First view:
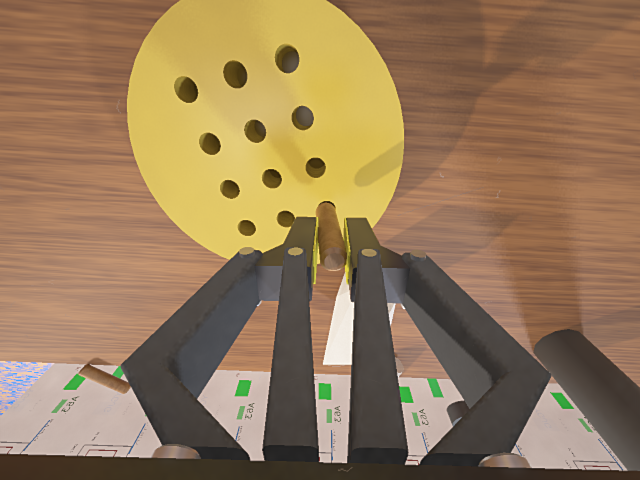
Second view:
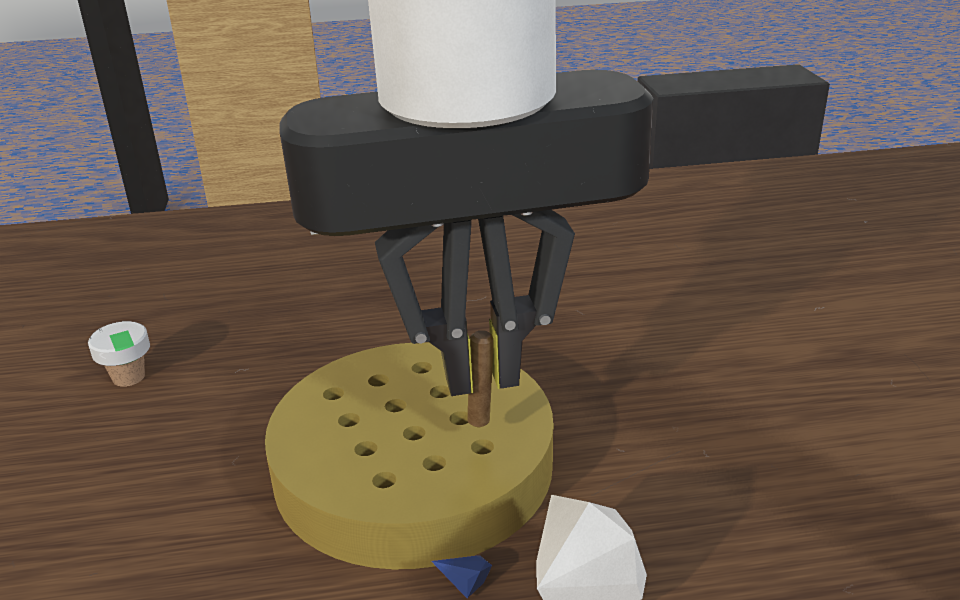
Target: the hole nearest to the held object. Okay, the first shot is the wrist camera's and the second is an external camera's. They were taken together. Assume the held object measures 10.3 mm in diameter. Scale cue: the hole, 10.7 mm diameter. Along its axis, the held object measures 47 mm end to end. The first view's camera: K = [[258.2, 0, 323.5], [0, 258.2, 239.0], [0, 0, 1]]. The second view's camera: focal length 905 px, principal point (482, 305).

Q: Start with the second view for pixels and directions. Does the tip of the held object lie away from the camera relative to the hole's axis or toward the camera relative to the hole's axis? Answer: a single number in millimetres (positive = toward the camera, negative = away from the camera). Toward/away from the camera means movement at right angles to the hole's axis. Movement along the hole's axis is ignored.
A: -3.7

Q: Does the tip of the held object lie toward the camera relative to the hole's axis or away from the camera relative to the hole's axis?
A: away

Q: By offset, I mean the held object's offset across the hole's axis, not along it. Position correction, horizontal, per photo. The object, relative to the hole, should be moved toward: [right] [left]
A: Right

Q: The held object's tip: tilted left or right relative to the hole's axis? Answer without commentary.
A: left

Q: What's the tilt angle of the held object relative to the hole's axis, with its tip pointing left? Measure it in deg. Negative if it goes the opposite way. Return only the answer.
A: 4
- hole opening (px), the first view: (326, 209)
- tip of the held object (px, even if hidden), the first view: (325, 211)
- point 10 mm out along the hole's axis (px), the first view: (326, 216)
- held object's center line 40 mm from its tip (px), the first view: (332, 251)
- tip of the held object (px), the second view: (478, 422)
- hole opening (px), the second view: (482, 446)
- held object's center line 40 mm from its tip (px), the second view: (481, 348)
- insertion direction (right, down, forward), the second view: [0.03, 0.86, 0.51]
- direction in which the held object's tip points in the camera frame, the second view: [-0.04, 0.86, 0.50]
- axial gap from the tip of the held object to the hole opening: 11.3 mm
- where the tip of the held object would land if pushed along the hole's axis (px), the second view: (479, 441)
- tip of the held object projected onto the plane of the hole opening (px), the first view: (325, 203)
